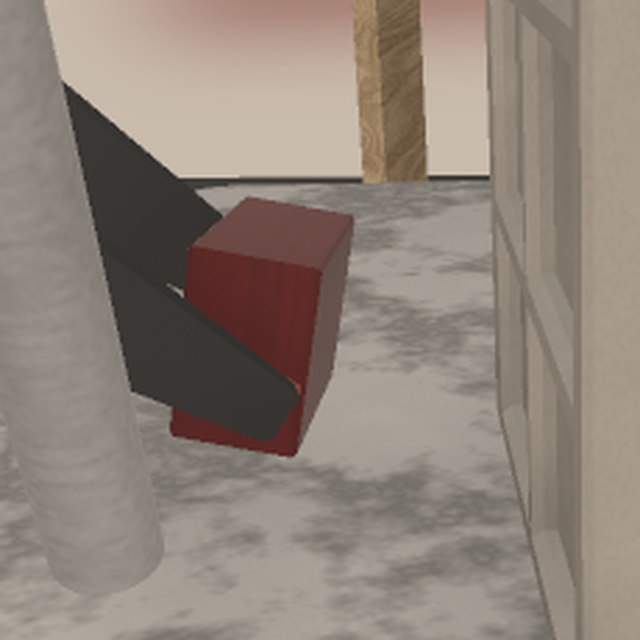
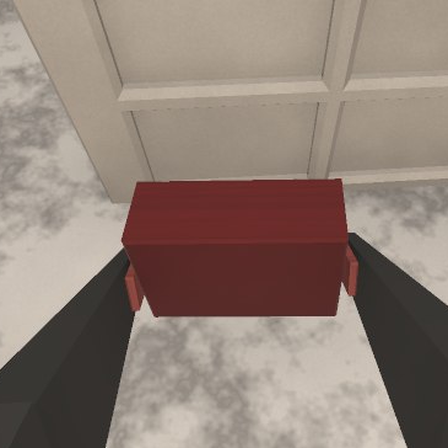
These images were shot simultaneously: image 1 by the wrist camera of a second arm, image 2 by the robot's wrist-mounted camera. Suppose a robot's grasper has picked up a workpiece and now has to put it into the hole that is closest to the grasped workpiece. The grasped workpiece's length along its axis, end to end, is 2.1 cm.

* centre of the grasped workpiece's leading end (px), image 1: (328, 329)
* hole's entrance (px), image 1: (511, 363)
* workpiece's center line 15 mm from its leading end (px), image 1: (244, 314)
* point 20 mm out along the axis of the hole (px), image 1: (401, 369)
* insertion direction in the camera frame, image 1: [1.00, -0.06, 0.02]
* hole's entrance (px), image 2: (229, 153)
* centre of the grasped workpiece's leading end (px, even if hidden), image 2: (243, 223)
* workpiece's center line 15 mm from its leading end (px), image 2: (240, 264)
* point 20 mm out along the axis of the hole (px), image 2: (232, 204)
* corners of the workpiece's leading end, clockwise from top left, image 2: (140, 181), (338, 179), (329, 257), (166, 258)
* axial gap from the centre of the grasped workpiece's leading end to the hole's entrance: 32.6 mm
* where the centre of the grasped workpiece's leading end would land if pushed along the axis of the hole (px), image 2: (237, 132)
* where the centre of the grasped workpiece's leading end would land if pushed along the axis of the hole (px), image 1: (512, 319)
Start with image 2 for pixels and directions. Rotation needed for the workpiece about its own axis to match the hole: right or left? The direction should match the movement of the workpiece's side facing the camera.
right
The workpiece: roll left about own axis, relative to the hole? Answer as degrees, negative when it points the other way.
3
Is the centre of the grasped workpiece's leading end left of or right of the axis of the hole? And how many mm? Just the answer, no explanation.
2.8 mm right
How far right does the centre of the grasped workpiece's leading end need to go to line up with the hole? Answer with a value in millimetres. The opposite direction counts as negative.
-2.8
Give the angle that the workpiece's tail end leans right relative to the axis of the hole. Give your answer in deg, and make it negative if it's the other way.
-6
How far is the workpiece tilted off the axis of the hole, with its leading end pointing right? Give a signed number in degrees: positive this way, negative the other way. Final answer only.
6
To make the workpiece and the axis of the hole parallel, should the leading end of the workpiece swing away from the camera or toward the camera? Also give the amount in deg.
12 degrees toward
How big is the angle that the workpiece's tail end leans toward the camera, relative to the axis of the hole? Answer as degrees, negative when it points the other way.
12
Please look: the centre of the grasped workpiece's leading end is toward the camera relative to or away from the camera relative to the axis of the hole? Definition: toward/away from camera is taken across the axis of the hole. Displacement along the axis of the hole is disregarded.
toward
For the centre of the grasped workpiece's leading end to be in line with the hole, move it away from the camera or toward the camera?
away
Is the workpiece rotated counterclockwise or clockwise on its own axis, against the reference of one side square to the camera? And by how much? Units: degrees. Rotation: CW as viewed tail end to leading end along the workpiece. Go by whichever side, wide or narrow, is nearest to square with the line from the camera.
7 degrees counterclockwise
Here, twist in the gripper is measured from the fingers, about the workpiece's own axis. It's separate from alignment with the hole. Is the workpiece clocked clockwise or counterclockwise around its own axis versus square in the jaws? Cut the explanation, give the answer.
counterclockwise
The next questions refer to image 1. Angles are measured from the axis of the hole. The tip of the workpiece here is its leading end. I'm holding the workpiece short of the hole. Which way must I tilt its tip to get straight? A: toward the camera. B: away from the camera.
B
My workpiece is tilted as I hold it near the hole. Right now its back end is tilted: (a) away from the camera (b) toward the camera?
a
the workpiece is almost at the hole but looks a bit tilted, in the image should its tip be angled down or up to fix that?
its tip should be angled up.
